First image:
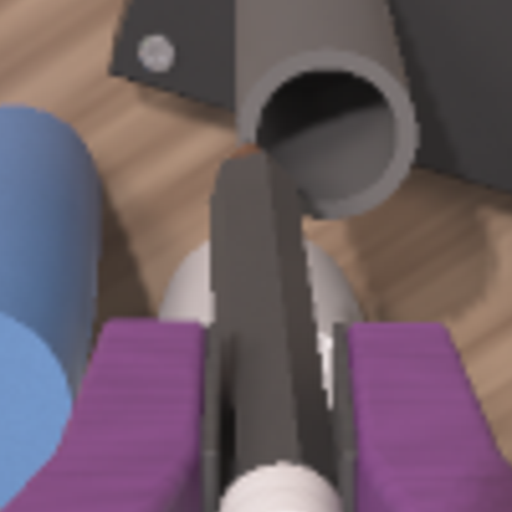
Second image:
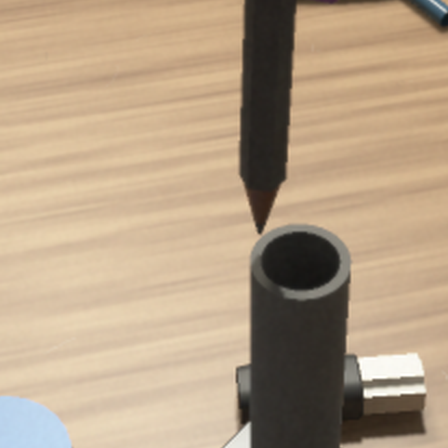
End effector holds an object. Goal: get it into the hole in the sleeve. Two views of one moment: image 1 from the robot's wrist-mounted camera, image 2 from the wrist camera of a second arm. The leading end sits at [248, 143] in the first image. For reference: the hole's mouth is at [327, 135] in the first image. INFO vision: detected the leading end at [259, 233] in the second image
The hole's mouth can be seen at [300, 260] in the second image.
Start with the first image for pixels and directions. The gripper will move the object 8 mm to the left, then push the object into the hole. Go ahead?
Not yet. That move goes the wrong way. Move the object 8 mm to the right. Then guide it straight in.
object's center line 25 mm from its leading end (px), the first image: [256, 234]
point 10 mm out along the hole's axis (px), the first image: [331, 171]
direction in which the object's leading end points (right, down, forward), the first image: [-0.02, -0.19, 0.98]
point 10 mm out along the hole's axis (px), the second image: [301, 222]
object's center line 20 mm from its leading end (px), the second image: [263, 151]
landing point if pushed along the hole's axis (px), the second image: [259, 246]
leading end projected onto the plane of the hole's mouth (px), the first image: [247, 131]

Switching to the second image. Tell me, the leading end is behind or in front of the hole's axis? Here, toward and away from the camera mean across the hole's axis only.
behind

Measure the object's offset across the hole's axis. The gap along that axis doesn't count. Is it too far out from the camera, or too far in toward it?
Too far out from the camera, 3 mm.
